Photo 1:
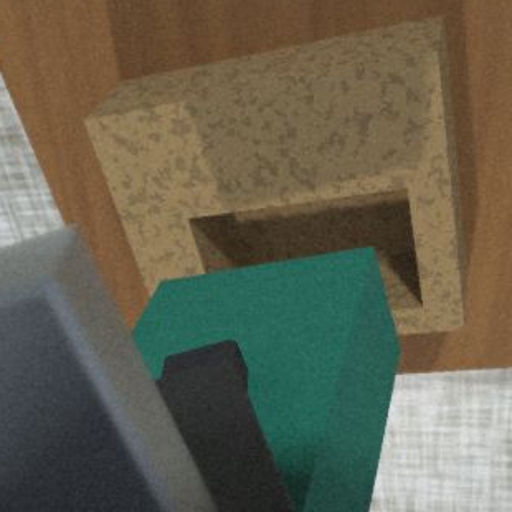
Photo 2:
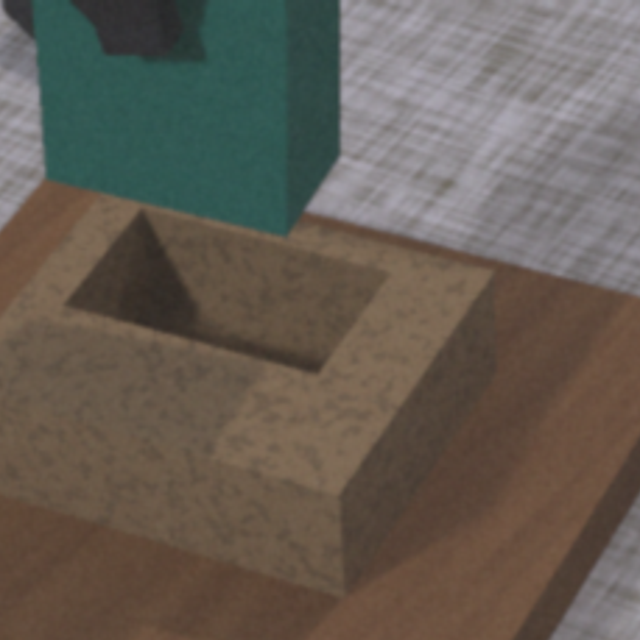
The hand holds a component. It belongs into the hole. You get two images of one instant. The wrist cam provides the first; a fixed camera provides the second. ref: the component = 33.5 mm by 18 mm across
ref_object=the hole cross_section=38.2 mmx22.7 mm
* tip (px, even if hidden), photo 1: [280, 312]
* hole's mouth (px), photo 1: [306, 263]
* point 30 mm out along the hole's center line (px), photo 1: [272, 366]
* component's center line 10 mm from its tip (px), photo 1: [264, 353]
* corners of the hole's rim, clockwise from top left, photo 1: [187, 218], [407, 188], [423, 307], [222, 325]
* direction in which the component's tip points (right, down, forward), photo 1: [0.25, -0.69, 0.68]
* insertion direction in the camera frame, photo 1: [0.22, -0.66, 0.71]
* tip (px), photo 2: [192, 171]
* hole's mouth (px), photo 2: [226, 288]
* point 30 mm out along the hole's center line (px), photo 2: [210, 105]
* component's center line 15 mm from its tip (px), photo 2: [189, 73]
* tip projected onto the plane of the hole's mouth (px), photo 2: [206, 307]
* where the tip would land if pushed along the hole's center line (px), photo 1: [305, 240]

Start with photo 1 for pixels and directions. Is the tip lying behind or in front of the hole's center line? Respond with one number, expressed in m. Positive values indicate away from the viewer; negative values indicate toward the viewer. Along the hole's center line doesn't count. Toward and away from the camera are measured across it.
-0.0044

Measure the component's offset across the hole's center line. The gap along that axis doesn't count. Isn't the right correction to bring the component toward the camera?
No

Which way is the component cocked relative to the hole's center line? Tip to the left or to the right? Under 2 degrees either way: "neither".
neither

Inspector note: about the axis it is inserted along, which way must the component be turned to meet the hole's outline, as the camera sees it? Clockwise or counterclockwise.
clockwise

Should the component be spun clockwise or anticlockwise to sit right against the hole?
clockwise
